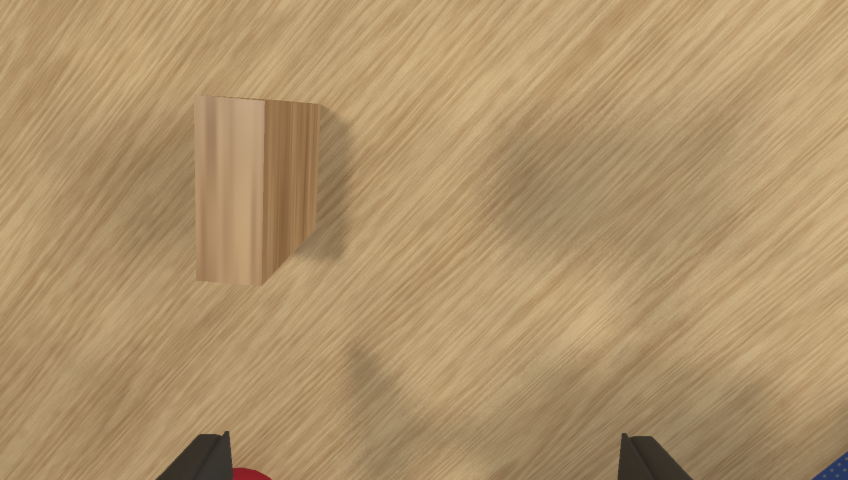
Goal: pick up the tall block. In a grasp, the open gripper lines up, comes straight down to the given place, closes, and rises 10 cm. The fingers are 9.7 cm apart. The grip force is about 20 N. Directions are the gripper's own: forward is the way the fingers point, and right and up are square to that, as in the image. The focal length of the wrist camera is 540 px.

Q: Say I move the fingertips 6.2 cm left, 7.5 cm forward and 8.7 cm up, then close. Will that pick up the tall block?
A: Yes

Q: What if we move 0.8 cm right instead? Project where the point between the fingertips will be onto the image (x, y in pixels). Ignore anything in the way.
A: [456, 455]

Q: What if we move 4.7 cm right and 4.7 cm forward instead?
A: [565, 369]

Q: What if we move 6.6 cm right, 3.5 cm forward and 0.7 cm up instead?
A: [640, 367]

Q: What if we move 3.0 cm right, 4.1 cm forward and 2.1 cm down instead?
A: [514, 433]

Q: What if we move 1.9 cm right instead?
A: [500, 455]

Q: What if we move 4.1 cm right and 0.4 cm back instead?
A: [593, 467]

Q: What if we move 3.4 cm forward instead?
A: [425, 386]
